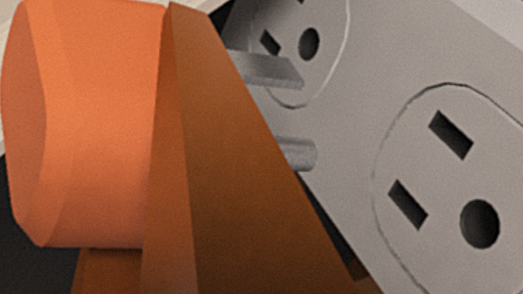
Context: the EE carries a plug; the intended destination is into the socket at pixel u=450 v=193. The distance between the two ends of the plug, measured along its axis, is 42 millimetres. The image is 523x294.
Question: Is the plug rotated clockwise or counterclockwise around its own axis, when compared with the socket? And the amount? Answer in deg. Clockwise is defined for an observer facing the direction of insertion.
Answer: 5° clockwise
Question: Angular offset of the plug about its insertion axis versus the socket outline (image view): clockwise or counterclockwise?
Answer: clockwise
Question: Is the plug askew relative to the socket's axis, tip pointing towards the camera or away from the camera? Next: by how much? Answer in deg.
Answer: 2° towards
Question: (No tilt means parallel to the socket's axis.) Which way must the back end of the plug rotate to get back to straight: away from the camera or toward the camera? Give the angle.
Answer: Toward the camera, 2°
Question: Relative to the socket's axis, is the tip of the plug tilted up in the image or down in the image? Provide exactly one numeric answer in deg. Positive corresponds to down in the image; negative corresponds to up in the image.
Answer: -2
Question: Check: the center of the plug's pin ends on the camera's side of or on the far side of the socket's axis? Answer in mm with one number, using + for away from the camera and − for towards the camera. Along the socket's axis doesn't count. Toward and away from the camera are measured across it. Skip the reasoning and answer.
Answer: +16
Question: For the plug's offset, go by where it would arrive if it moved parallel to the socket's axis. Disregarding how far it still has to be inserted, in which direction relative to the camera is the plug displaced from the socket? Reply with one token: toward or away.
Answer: away
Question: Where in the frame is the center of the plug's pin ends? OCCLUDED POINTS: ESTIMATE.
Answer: (293, 128)
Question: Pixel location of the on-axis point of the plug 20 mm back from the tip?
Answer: (172, 117)
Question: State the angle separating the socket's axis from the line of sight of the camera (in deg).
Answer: 42
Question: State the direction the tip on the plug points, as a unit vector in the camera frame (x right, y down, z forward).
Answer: [0.92, 0.13, 0.37]
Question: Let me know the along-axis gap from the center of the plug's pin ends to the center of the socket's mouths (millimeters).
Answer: 16
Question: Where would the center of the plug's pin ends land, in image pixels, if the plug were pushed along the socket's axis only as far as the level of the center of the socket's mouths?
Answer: (373, 139)
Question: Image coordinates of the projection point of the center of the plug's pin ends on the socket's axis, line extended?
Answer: (362, 184)
